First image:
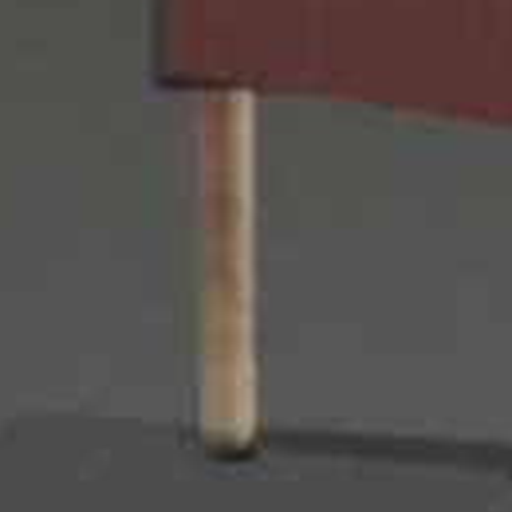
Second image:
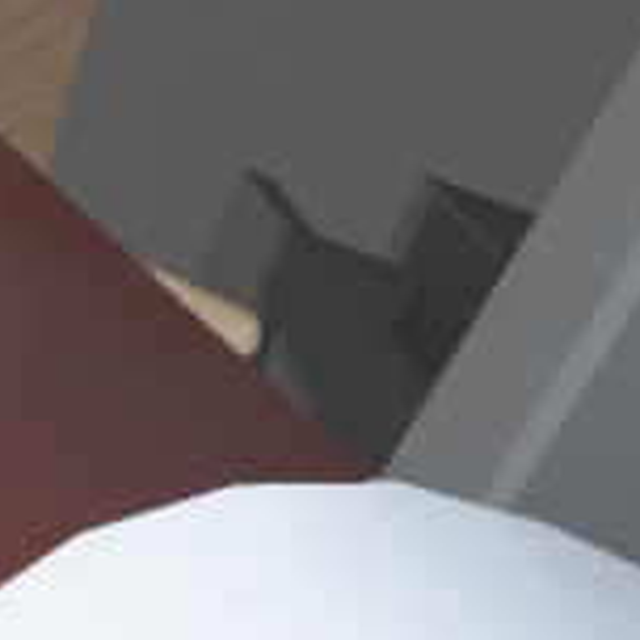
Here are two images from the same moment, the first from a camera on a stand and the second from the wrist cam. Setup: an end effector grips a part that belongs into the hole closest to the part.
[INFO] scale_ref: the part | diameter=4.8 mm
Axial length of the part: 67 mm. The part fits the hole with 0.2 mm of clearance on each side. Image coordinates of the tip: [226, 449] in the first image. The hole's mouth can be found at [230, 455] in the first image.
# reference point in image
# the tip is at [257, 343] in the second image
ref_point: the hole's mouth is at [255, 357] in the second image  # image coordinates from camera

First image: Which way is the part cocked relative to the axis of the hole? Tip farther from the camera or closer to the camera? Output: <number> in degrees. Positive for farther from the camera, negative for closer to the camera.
-5

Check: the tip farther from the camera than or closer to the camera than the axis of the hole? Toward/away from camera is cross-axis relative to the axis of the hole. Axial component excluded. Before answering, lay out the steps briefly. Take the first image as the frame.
The first image: tip at [226, 449], hole at [230, 455]
The second image: tip at [257, 343], hole at [255, 357]
Let g be the gap along the axis, d the offset away from the first image's camera, and s the offset to the right in the first image
s ≈ -0.3 mm
In the first image it looks 0.5 mm out along the axis: 0.97 g + 0.24 d = 0.5
In the second image it looks -1.3 mm across the axis (down is positive): -1.0 d + 0.03 s = -1.3
Solving: g = 0.2 mm, d = 1.3 mm
Answer: farther

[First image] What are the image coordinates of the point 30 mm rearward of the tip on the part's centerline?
[225, 114]

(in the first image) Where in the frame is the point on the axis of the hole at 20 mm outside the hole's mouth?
[228, 235]

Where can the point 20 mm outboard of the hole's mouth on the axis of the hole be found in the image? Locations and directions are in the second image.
[54, 286]

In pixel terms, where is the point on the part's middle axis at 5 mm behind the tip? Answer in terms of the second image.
[209, 321]

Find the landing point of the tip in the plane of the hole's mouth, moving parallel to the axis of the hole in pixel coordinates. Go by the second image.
[258, 344]

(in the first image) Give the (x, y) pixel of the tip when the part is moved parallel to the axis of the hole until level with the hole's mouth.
[226, 451]
